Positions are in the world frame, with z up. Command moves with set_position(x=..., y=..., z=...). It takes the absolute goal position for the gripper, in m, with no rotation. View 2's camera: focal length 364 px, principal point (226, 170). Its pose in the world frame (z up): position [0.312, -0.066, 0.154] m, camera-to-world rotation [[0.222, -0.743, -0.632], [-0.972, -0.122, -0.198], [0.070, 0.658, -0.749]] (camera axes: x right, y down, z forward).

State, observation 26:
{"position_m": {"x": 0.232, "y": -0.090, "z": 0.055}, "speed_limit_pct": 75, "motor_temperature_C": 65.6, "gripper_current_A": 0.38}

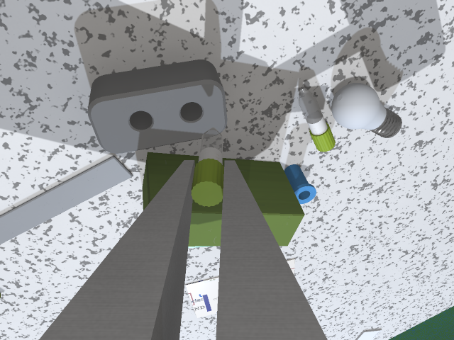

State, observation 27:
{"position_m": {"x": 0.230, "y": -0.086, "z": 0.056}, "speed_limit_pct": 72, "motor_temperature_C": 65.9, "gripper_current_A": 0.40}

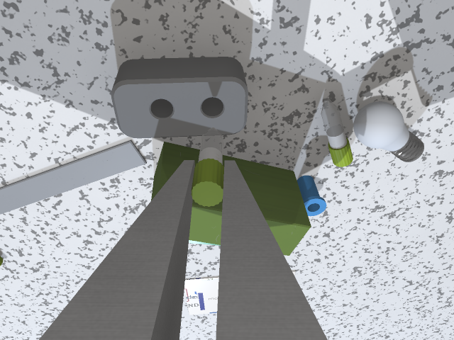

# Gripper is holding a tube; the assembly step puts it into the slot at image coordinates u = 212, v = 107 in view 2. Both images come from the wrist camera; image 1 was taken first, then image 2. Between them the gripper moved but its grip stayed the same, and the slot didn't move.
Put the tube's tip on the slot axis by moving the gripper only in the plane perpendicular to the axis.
set_position(x=0.235, y=-0.085, z=0.056)
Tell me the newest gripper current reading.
0.40 A
